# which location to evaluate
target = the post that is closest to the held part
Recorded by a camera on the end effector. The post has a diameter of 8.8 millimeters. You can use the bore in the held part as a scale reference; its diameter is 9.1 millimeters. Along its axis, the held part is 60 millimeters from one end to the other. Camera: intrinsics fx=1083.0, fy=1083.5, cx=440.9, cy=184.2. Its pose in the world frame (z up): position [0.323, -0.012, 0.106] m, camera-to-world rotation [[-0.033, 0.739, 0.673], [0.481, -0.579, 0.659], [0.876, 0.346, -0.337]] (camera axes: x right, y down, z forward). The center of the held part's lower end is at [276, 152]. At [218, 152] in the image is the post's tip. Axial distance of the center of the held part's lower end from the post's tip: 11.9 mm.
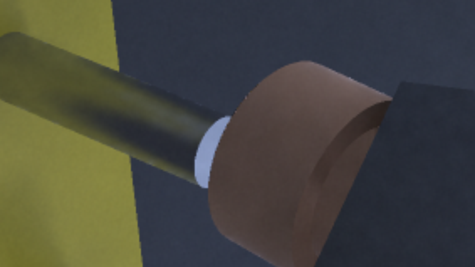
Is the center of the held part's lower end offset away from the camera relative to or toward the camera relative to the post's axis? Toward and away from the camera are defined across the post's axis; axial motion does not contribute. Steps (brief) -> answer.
Leading end at [276, 152], post at [218, 152]
Gap along the axis ≈ 11.9 mm
Pushed straight on, it lands at [185, 115]
Its miss has a component of 45.0 px toward the camera
Scale that way ≈ 4.89 px/mm
Offset = 45.0 / 4.89 = 9.2 mm
Final answer: toward

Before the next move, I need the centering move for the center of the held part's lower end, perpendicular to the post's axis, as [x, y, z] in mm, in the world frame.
[8.5, 4.3, 0.0]

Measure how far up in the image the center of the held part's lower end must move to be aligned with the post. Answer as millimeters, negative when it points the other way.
-2.4

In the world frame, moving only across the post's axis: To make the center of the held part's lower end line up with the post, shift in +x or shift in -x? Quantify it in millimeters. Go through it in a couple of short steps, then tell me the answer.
Move down in the image ≈ 2.4 mm, along [0.67, -0.74, 0.00]
Move away from the camera ≈ 9.2 mm, along [0.74, 0.67, 0.00]
x: 2.4 × 0.67 + 9.2 × 0.74 = 8.4 mm
Final answer: +x, 8.4 mm

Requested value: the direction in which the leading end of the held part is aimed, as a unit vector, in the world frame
[0.01, 0.12, -0.99]

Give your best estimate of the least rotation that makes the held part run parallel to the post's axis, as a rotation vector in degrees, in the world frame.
[-7, 1, 0]

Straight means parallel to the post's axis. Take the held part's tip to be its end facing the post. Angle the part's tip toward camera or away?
toward

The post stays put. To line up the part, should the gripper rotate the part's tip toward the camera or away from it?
Rotate the tip 5° toward the camera.
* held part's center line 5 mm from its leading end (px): [313, 171]
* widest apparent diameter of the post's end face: 76 px
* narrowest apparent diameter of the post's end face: 40 px
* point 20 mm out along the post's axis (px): [366, 214]
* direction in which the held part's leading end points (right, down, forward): [-0.81, -0.40, 0.42]
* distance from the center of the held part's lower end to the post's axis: 9.5 mm
